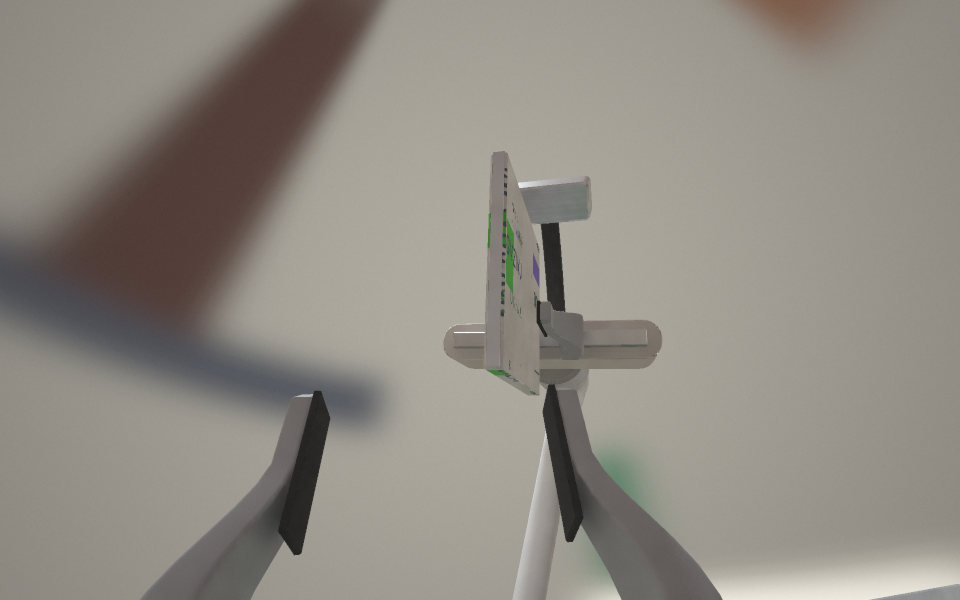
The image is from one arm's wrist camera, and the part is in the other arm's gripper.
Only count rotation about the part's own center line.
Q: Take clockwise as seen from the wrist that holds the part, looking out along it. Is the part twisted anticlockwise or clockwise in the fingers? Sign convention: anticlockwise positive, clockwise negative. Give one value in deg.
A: 0

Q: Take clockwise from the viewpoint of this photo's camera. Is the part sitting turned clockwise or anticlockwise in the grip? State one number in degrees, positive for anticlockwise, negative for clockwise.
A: 0
